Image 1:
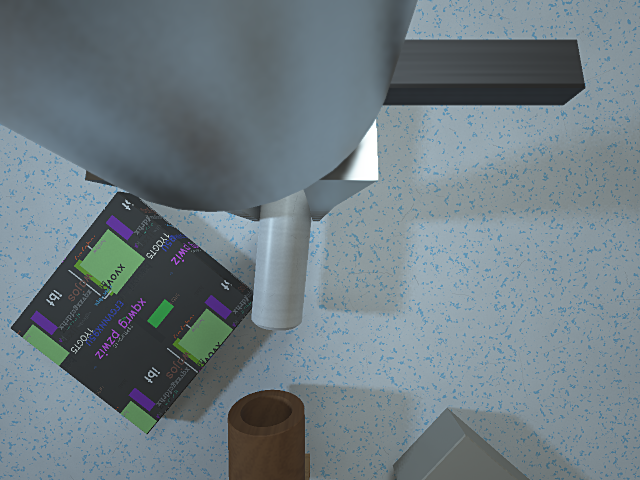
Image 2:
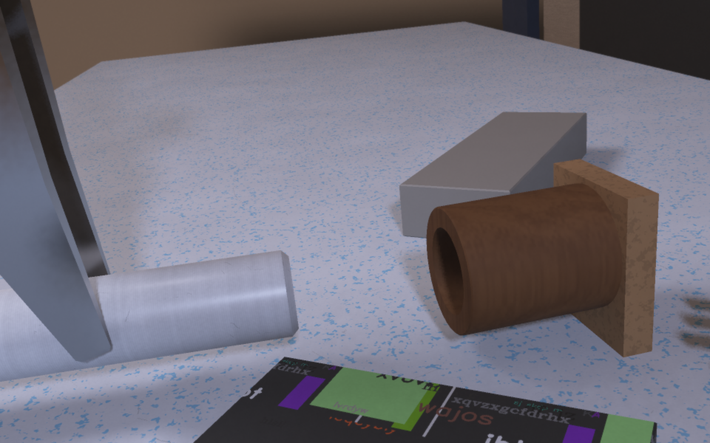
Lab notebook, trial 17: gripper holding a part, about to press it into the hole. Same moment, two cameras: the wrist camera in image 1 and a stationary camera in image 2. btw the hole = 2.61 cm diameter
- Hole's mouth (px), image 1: (267, 409)
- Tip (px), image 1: (276, 323)
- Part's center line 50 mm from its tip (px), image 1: (285, 223)
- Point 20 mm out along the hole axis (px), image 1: (266, 371)
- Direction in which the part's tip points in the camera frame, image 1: [-0.09, 0.99, 0.05]
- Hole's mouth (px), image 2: (447, 271)
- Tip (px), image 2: (293, 292)
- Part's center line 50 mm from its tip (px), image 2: (117, 318)
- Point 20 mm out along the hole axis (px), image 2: (381, 283)
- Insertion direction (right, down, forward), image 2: [0.97, -0.16, 0.19]
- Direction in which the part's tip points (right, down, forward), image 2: [0.99, -0.14, 0.10]
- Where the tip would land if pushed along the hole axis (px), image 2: (441, 264)
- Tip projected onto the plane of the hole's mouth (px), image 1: (277, 409)
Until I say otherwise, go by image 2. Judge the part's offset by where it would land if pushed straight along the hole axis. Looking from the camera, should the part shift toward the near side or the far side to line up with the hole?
Near side
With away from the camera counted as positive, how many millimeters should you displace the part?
-4.8 mm
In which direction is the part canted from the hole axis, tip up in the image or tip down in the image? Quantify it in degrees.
Down, 2 degrees
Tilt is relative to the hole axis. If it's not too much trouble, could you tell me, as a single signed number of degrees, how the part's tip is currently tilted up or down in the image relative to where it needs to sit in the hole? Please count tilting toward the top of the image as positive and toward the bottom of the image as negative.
-2°
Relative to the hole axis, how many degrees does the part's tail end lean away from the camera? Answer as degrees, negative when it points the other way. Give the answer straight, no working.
+5
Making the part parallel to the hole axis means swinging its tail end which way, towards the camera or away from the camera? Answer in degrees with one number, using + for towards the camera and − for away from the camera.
+5
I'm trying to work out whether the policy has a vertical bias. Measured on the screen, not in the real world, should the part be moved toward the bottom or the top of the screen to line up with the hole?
Bottom
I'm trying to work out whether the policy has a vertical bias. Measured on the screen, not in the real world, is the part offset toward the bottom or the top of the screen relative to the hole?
Top
